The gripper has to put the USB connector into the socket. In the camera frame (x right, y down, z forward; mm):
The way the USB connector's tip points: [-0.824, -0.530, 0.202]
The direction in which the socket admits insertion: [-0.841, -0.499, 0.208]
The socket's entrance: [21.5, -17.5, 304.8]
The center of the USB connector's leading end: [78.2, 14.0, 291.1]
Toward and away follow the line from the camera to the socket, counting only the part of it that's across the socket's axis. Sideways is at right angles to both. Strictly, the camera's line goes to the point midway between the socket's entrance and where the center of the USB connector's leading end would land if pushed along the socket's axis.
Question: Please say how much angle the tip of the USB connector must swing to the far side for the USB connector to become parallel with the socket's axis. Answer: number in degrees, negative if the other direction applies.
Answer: 0

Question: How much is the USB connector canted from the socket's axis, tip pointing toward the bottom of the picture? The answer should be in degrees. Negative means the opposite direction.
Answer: -2

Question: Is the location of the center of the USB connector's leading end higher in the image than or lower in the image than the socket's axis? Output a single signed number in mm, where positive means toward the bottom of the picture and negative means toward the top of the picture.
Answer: -1.8
